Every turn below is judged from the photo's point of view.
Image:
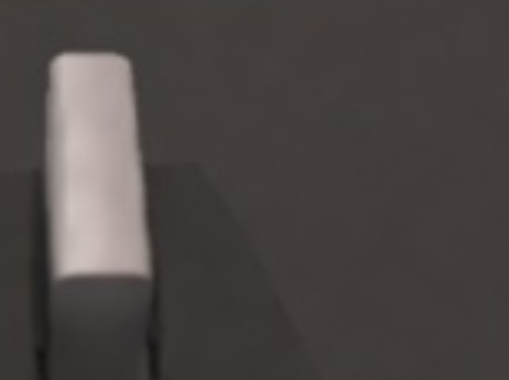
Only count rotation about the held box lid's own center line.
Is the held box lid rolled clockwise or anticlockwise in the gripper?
Clockwise

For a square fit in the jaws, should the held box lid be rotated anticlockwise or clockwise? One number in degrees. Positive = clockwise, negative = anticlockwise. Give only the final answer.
-5
